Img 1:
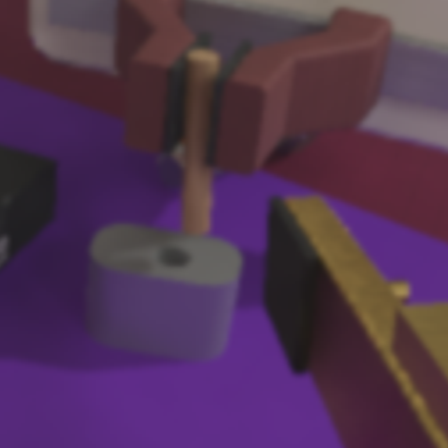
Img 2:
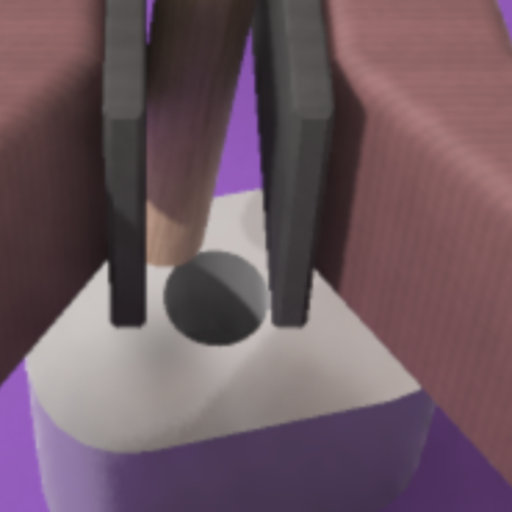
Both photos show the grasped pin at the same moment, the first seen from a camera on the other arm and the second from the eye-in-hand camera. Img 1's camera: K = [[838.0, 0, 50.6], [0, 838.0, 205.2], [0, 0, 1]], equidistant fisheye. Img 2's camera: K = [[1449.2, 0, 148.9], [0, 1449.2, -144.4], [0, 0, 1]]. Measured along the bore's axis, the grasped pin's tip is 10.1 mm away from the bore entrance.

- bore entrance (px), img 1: (172, 256)
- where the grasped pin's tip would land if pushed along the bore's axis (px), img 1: (189, 262)
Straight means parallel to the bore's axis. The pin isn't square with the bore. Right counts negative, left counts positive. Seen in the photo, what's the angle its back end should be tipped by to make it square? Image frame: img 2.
5°
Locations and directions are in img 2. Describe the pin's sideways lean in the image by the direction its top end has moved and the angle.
Right, 5°
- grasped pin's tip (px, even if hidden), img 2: (163, 232)
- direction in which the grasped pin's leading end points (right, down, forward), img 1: [0.03, 0.89, 0.45]
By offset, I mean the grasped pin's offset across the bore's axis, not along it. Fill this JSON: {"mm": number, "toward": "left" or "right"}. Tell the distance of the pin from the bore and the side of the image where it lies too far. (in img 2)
{"mm": 5.0, "toward": "left"}
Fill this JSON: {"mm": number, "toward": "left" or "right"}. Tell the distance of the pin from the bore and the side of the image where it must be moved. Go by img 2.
{"mm": 5.0, "toward": "right"}
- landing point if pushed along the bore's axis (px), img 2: (162, 292)
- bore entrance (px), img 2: (216, 297)
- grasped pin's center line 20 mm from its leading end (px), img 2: (186, 99)
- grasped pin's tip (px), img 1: (194, 229)
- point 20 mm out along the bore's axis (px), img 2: (223, 172)
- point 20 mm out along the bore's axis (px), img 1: (181, 189)
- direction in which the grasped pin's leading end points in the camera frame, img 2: [-0.09, 0.70, 0.71]
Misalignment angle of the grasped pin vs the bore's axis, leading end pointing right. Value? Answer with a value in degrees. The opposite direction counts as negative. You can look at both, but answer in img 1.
4
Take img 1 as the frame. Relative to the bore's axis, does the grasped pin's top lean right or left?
left
